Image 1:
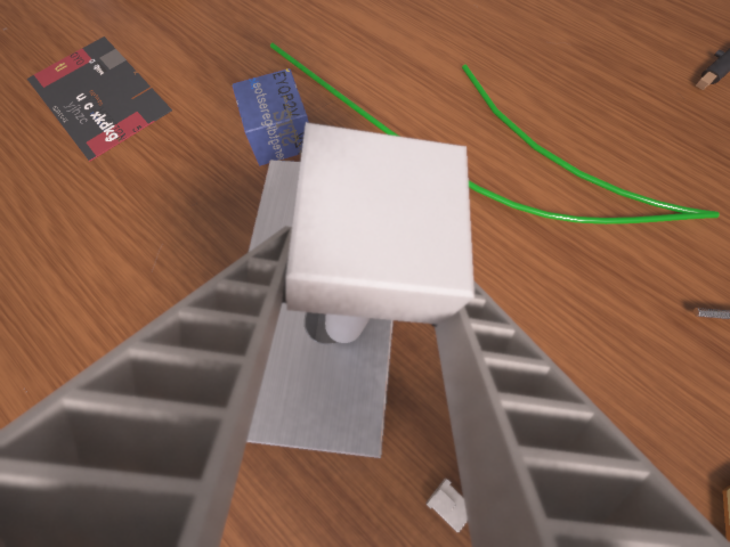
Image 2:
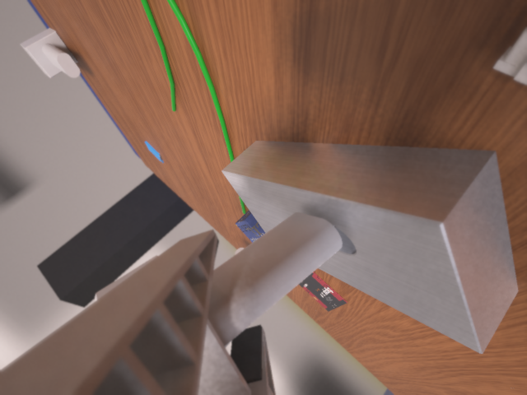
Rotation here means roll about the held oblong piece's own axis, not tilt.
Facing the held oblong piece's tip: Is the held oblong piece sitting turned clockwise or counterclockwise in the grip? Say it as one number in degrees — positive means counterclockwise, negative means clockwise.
-4
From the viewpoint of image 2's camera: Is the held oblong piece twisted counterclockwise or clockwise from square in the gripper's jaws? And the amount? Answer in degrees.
Counterclockwise, 4 degrees
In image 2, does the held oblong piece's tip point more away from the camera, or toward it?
Away
